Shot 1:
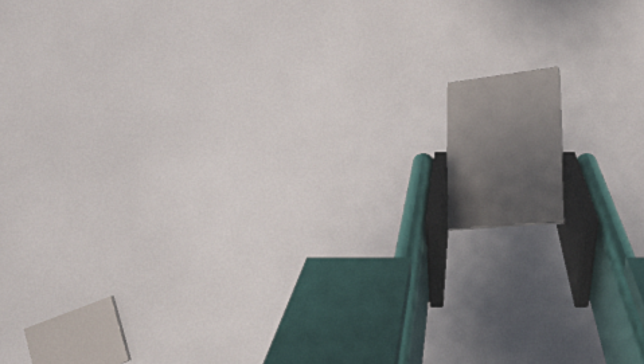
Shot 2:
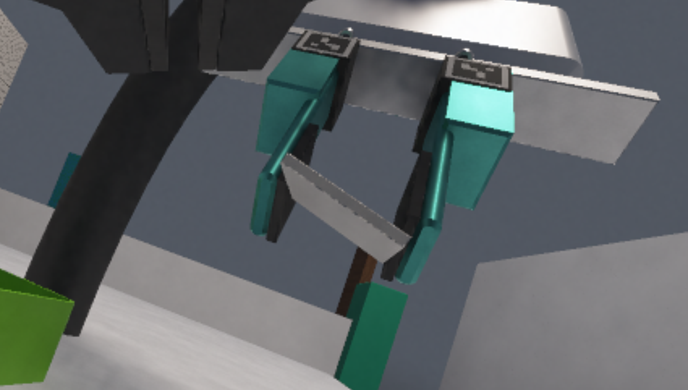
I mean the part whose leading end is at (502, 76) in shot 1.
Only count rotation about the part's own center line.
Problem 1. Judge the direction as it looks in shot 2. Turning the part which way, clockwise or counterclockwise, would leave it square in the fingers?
Counterclockwise

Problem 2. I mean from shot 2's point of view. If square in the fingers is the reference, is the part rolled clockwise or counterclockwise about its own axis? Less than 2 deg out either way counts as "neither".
Clockwise

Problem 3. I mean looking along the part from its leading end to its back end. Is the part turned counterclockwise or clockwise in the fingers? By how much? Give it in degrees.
Clockwise, 20 deg
